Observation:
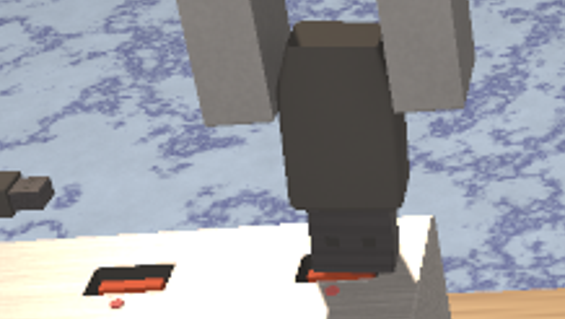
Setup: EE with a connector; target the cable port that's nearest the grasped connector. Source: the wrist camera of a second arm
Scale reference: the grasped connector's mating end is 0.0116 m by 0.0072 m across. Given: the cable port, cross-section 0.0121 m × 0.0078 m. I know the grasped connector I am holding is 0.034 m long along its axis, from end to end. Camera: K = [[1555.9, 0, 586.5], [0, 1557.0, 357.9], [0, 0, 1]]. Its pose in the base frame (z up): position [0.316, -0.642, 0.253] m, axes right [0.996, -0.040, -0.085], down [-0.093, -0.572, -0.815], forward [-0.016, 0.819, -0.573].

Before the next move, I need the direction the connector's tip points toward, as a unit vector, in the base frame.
[-0.09, 0.00, -1.00]
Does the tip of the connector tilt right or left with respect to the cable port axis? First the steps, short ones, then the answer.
Tip at [357, 260]
30 mm back along its center line: [338, 65]
If it were straight, that would be at [318, 66]
The difference has a component of 19.9 px right
At about 7.64 px/mm, that's 19.9 / 7.64 = 2.6 mm
Its back end leans asin(2.6 / 30) = 5° that way, so its tip points left
So: left
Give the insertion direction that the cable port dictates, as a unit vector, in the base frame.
[0.00, 0.00, -1.00]
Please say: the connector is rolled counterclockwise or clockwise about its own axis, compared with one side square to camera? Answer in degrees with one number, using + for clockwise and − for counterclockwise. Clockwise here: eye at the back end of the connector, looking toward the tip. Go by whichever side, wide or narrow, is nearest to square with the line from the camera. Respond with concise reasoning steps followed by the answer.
Across its tip, its midline runs from [316, 260] to [397, 261]
Square to the camera, that would run from [316, 264] to [397, 257]
So it's rolled about 11° clockwise
So: 11
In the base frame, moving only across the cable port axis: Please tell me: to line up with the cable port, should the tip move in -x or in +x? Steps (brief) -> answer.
Move right ≈ -2.6 mm, along [0.98, 0.19, 0.00]
Move away from the camera ≈ 0.4 mm, along [-0.19, 0.98, 0.00]
x: -2.6 × 0.98 + 0.4 × -0.19 = -2.6 mm
So: -x
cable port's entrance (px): [339, 266]
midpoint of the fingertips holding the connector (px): [344, 93]
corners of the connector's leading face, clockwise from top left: [320, 247], [400, 248], [394, 274], [312, 273]
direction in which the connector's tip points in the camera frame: [0.00, 0.82, 0.57]
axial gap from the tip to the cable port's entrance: 0.7 mm
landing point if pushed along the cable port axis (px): [358, 264]
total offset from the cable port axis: 2.7 mm
